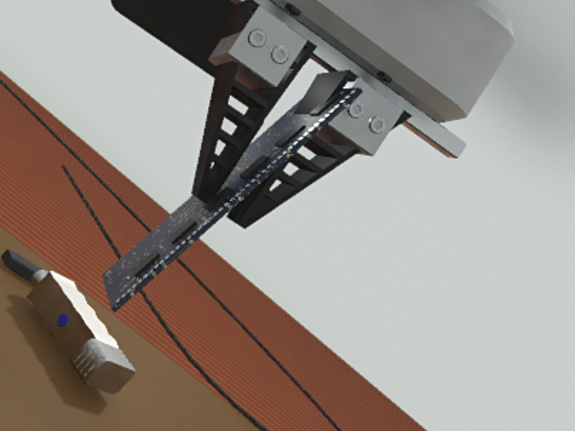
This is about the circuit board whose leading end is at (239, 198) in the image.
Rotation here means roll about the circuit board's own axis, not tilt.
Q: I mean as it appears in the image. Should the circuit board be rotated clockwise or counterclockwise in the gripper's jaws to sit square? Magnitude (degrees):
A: counterclockwise, 15°
